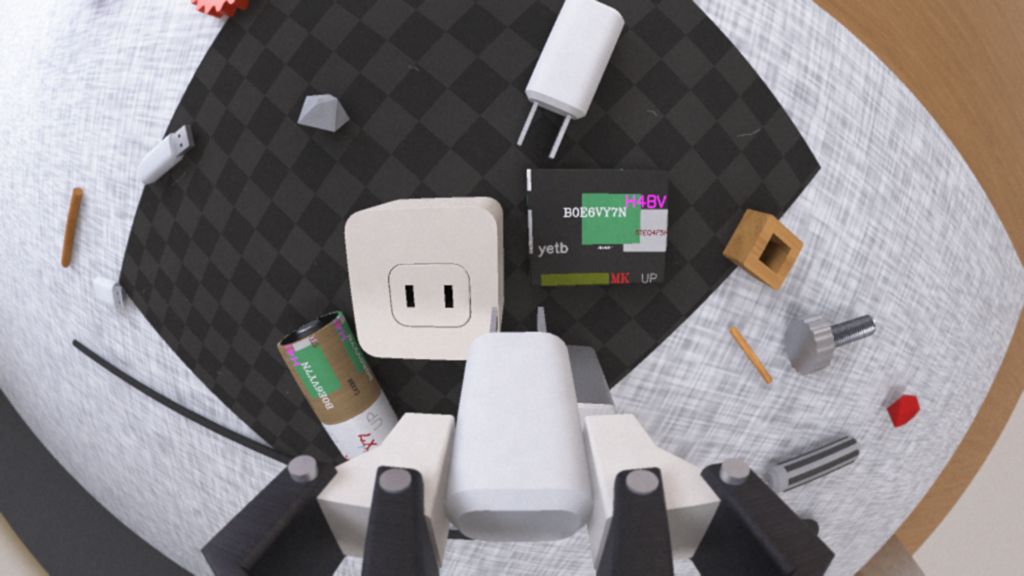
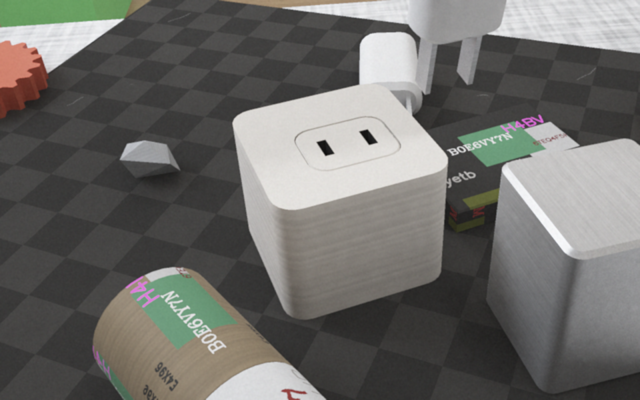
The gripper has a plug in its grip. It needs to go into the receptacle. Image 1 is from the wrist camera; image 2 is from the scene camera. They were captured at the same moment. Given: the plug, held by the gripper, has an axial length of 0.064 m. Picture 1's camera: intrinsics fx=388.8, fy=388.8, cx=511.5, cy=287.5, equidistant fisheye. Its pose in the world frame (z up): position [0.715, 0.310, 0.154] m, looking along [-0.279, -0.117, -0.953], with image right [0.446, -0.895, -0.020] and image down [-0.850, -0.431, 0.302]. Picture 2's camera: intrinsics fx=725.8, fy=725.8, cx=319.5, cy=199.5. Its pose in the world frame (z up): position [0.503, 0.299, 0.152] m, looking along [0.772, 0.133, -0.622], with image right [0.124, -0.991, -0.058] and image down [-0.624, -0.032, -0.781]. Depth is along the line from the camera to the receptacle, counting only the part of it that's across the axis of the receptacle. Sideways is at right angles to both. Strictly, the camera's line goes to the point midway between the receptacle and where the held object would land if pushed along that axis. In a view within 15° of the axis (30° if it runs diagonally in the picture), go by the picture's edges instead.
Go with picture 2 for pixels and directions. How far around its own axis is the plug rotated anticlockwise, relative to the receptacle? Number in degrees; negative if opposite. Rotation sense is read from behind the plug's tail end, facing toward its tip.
0

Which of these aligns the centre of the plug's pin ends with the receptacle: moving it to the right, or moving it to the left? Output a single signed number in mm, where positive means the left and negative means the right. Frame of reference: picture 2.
+26

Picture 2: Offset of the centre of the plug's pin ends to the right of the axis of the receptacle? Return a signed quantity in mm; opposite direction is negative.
+26

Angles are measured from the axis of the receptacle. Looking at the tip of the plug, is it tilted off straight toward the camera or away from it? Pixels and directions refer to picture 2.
Away

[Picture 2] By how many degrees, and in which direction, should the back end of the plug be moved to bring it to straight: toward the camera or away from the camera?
9°, away from the camera

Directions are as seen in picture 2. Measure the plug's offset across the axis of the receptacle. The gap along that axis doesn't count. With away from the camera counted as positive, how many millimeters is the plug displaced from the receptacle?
10 mm

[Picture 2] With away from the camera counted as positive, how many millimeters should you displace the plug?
-10 mm

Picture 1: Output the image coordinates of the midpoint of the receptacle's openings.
(429, 296)

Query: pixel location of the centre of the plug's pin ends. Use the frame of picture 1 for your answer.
(517, 315)

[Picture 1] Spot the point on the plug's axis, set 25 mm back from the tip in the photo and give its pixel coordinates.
(518, 373)

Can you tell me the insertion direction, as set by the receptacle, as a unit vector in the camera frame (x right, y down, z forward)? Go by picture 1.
[0.02, -0.30, 0.95]

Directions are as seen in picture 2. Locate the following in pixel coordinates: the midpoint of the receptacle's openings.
(347, 142)

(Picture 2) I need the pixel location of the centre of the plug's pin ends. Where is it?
(443, 83)

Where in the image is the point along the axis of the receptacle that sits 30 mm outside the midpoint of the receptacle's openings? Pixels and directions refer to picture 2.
(342, 42)

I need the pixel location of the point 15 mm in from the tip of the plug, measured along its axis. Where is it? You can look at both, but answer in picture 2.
(451, 36)

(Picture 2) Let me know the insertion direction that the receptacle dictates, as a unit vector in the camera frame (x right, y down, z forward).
[0.06, 0.78, 0.62]

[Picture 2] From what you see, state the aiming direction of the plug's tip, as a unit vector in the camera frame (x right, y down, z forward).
[-0.01, 0.68, 0.74]

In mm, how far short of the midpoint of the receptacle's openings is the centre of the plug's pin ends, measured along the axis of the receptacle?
12 mm

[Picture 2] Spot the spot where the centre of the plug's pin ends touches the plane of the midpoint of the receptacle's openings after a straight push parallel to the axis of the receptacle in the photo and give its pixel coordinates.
(441, 121)

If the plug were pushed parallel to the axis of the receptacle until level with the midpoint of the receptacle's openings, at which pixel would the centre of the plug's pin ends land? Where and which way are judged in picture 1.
(517, 301)

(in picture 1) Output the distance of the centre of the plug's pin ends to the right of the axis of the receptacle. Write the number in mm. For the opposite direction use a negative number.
+27
